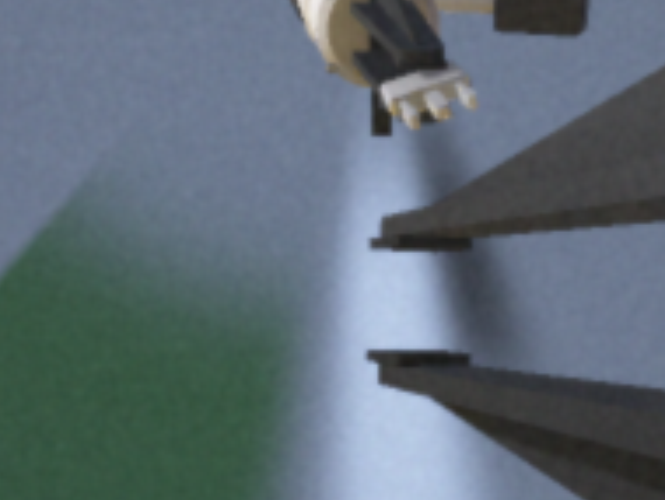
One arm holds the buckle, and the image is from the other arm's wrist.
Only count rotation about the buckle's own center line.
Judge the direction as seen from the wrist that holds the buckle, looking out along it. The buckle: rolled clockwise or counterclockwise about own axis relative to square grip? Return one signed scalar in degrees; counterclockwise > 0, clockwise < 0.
-16.6
